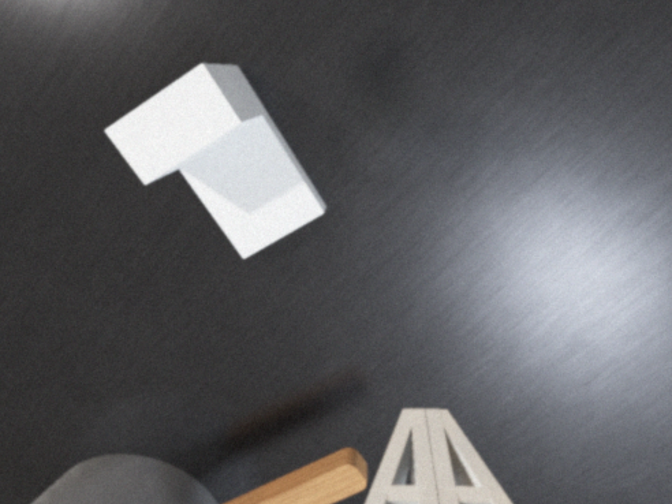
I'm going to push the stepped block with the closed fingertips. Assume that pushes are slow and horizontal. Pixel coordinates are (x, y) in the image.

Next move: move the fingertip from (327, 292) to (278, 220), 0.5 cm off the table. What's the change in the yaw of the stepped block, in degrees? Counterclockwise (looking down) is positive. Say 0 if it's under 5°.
0
